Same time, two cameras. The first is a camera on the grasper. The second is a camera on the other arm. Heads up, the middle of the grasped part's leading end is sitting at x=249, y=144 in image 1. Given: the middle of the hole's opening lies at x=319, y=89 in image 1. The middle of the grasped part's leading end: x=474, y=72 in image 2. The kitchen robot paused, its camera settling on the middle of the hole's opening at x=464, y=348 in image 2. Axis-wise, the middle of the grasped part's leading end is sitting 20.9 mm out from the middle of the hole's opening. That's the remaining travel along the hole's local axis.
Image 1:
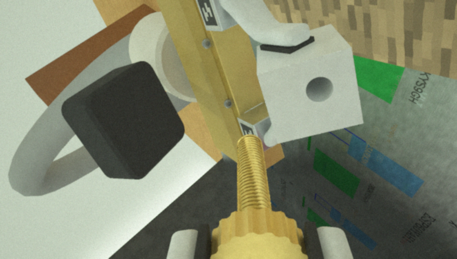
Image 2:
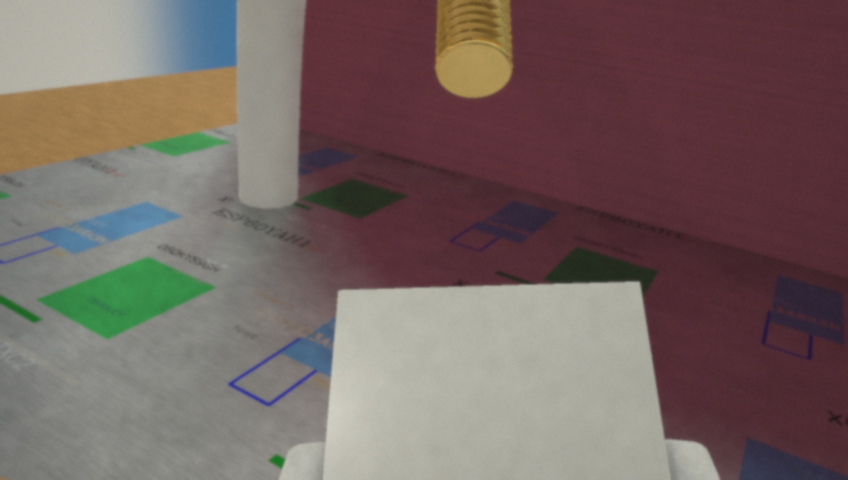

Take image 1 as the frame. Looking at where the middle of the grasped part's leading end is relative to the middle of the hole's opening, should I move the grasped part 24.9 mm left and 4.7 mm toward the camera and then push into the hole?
Not yet. That move goes the wrong way. Swing the grasped part's rear end 3° left, pivoting on its tip. Shift the grasped part 24.9 mm right and 4.7 mm toward the camera. Then push it straight in.
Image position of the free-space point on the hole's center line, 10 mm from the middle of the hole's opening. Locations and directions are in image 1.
x=324, y=101
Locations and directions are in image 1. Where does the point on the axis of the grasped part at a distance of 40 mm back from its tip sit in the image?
x=257, y=247
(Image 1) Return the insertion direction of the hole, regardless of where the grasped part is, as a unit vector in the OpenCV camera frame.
[0.07, -0.49, 0.87]
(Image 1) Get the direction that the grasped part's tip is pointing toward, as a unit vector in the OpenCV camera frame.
[0.01, -0.49, 0.87]
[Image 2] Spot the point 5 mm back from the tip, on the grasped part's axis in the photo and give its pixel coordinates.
x=473, y=38
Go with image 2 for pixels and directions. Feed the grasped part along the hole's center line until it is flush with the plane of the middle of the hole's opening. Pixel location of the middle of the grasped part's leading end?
x=479, y=257
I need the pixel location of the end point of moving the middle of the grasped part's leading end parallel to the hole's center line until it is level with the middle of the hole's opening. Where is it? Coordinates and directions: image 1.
x=250, y=114
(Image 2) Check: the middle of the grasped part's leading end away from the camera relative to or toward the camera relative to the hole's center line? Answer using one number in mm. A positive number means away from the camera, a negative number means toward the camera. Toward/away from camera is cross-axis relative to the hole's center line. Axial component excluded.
-25.3
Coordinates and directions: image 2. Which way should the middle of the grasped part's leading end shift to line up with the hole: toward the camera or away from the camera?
away
